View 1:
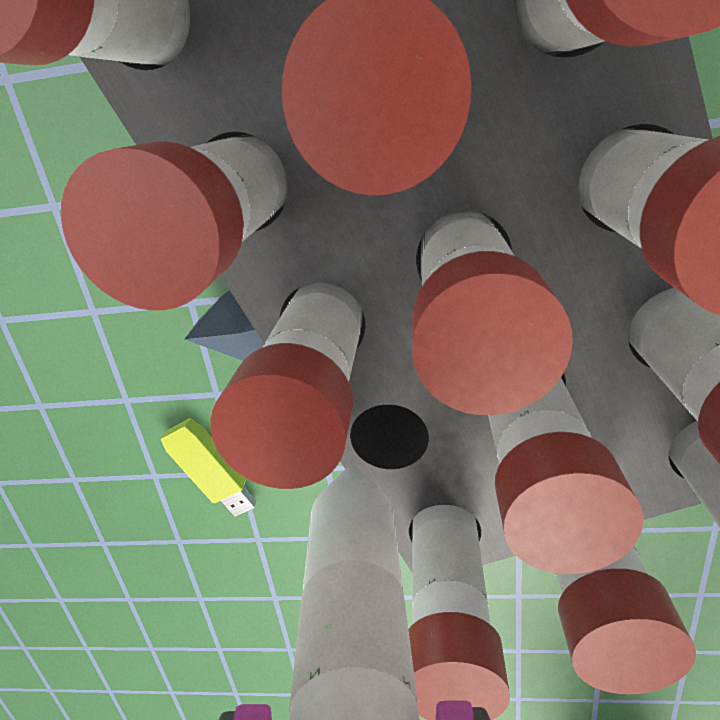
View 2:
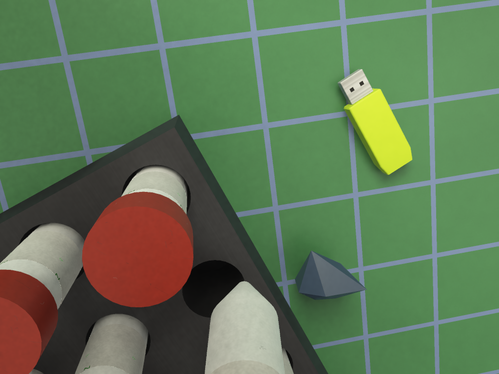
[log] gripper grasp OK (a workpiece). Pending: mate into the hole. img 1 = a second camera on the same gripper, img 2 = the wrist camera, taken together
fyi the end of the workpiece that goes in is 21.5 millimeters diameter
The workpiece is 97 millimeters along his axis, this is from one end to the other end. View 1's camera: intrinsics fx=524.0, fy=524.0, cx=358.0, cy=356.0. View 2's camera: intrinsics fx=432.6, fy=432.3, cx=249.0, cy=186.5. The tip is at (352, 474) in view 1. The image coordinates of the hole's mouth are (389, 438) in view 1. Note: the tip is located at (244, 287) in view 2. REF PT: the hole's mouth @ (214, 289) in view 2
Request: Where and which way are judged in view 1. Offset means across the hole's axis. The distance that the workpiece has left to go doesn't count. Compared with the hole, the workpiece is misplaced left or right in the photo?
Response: Left
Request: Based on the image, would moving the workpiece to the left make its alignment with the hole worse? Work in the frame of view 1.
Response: Yes
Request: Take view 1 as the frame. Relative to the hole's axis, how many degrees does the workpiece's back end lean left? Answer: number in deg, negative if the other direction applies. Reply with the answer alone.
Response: -5.8
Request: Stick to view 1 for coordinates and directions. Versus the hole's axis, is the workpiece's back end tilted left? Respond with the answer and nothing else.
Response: No
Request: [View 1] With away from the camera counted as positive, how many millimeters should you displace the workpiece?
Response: -7 mm
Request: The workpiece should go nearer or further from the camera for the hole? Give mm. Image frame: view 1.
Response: Nearer, 7 mm.
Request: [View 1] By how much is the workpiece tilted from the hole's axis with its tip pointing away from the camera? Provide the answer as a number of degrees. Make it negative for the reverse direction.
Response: 6.7
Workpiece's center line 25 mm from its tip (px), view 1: (352, 530)
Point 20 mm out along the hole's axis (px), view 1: (386, 480)
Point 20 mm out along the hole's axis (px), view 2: (216, 317)
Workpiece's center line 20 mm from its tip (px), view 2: (244, 323)
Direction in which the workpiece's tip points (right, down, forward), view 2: [-0.02, -0.35, 0.94]
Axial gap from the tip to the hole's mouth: 11 mm
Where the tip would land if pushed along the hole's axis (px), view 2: (240, 274)
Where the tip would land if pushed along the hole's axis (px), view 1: (355, 451)
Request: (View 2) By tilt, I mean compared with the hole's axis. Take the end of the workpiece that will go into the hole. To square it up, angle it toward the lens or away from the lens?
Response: Away from the lens
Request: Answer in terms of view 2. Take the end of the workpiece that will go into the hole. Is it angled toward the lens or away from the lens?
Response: Toward the lens
